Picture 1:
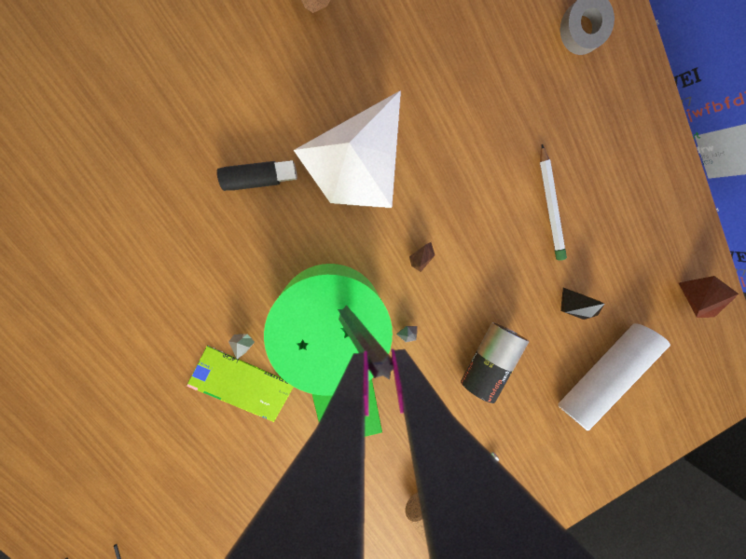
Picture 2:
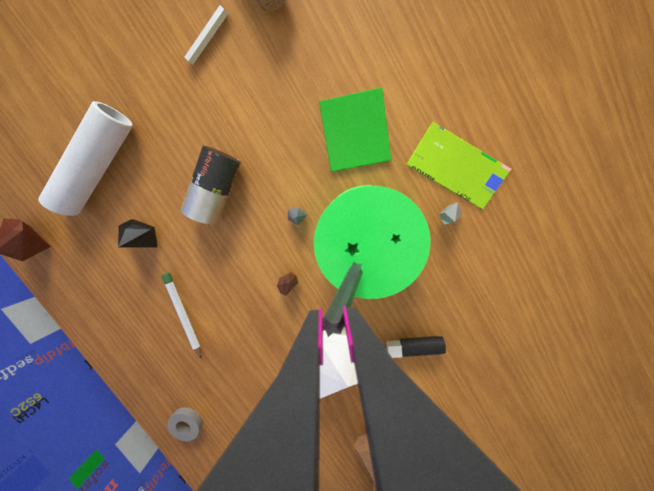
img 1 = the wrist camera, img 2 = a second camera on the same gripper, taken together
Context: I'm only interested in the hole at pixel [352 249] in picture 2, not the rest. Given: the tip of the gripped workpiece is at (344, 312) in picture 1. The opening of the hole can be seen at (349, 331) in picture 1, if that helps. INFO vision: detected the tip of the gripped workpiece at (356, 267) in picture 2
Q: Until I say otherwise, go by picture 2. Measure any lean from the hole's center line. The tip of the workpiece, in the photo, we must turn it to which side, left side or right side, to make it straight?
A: left

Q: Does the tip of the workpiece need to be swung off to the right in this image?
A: No.

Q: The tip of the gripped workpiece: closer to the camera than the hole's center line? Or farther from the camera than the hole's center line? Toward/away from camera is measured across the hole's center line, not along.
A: Farther

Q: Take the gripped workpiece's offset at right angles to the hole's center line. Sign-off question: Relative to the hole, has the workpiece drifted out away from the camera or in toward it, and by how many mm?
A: Out away from the camera, 13.9 mm

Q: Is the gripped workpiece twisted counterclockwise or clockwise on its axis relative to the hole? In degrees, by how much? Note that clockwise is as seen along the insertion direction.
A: Clockwise, 11 degrees
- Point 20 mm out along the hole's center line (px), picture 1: (351, 341)
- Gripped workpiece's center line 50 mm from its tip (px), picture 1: (361, 337)
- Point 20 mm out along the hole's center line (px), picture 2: (352, 256)
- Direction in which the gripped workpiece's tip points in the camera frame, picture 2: [0.24, -0.24, 0.94]
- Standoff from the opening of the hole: 2.1 mm
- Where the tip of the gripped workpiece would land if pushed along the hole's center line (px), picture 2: (356, 266)
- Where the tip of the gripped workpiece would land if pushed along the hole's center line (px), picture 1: (344, 312)
